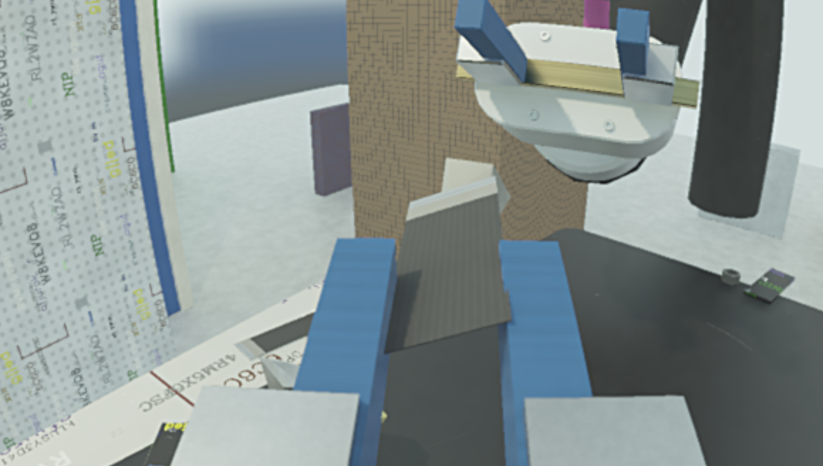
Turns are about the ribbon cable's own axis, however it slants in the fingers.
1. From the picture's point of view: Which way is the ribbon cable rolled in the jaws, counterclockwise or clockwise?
counterclockwise
